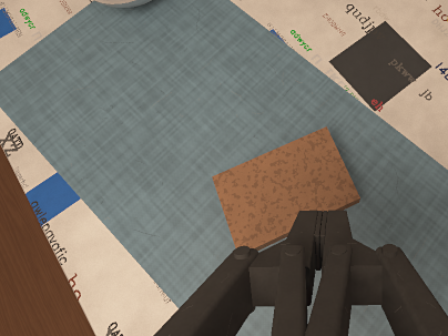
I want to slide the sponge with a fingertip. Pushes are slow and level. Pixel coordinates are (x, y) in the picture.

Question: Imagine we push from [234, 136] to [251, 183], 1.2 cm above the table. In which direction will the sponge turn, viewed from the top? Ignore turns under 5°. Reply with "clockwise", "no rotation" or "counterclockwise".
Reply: counterclockwise
